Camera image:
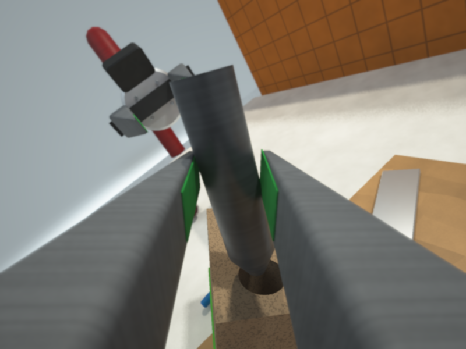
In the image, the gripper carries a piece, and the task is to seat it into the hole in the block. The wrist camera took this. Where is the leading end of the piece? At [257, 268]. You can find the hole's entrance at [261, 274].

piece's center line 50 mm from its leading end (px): [232, 181]
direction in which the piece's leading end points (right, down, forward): [0.25, 0.88, 0.40]
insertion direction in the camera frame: [0.00, 0.91, 0.42]
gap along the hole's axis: 3 mm
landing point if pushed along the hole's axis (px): [256, 273]
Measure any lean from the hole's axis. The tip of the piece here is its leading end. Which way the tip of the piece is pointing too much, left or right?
It points too much to the right.
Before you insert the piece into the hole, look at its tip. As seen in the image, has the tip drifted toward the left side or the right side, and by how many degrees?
The right side, 14.1 degrees
